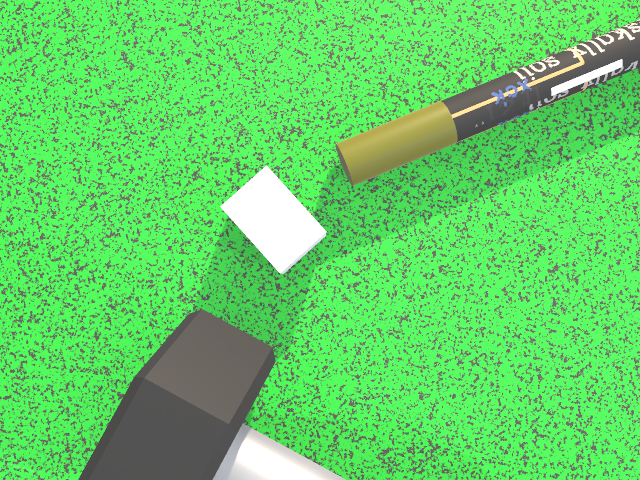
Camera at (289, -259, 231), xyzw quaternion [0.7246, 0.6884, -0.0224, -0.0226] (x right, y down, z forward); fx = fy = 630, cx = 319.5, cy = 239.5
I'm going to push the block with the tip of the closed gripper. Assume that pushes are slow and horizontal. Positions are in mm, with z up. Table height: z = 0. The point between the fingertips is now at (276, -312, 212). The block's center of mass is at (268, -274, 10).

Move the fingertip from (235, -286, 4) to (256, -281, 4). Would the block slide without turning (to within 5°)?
Yes.
